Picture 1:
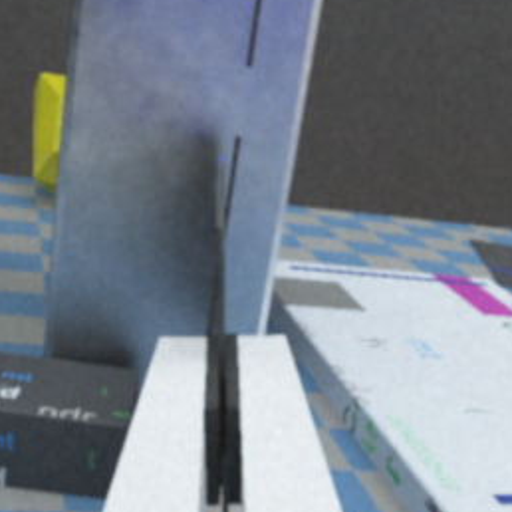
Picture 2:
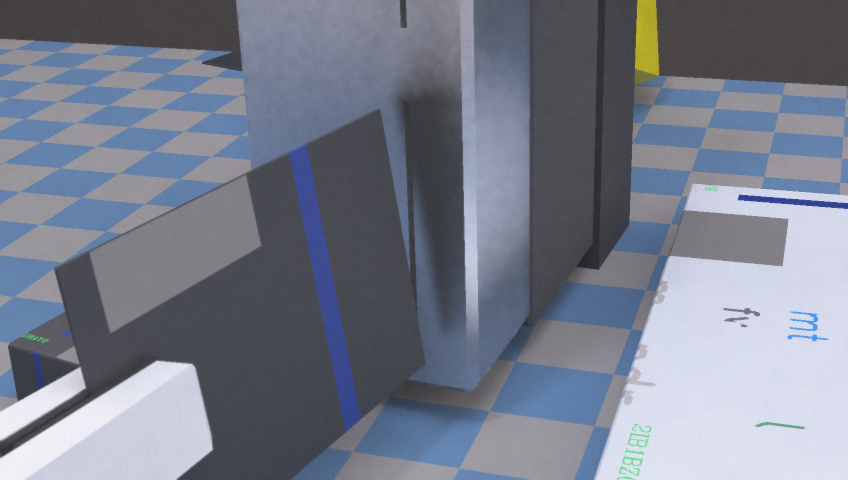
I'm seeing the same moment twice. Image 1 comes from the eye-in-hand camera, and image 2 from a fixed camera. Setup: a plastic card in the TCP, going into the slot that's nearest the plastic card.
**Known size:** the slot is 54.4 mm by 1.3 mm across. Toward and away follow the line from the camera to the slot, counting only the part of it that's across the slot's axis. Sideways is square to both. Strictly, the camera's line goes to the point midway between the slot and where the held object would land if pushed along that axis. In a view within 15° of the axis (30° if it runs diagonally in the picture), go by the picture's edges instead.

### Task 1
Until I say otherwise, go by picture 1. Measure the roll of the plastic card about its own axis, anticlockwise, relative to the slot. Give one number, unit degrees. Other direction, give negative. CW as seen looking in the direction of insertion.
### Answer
9

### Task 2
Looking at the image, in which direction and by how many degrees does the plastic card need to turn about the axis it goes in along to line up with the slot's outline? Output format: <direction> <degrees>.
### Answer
clockwise 9

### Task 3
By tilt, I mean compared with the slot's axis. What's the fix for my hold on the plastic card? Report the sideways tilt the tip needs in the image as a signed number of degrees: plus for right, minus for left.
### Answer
-5°

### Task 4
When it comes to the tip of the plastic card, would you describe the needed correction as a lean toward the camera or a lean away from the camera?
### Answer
Toward
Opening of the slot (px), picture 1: [220, 257]
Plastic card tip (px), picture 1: [223, 263]
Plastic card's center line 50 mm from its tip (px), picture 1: [223, 334]
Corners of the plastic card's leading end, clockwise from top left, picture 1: [219, 146], [223, 146], [227, 371], [223, 371]
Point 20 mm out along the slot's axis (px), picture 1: [231, 283]
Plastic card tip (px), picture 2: [402, 239]
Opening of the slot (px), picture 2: [411, 230]
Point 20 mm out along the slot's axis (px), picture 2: [370, 269]
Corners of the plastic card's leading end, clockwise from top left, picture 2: [378, 115], [382, 115], [425, 357], [421, 356]
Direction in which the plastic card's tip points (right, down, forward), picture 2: [0.49, -0.34, 0.80]
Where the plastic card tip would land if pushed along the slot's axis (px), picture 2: [412, 230]
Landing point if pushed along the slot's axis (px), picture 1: [220, 257]
